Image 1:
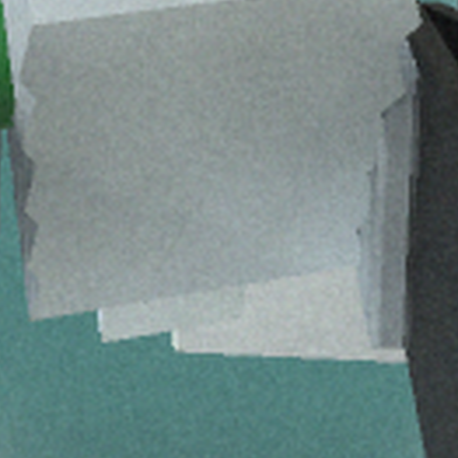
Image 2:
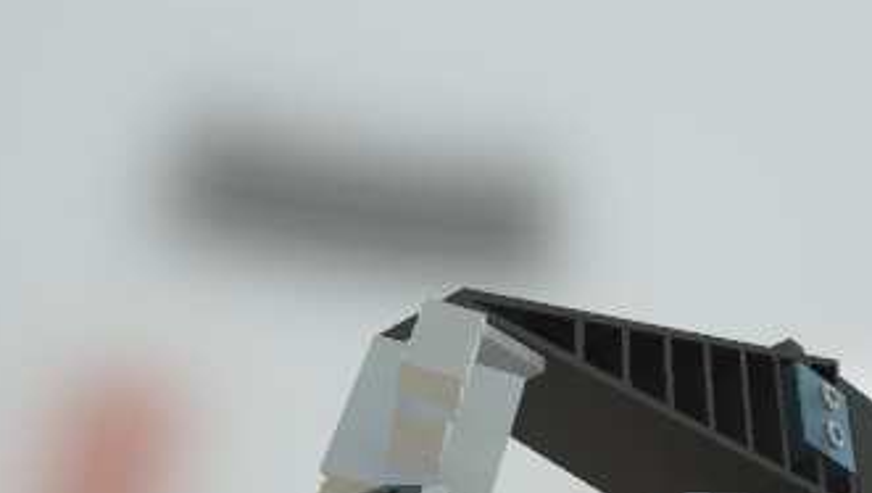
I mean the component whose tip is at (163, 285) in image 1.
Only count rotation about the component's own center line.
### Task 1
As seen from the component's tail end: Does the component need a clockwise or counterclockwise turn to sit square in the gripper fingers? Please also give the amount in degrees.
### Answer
12° clockwise
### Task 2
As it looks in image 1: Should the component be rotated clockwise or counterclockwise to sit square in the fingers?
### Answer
Clockwise
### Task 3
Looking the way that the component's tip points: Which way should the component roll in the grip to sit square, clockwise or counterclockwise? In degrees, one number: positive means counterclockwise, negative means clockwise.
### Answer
-12
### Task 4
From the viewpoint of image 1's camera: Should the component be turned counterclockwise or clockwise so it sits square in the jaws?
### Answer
Clockwise
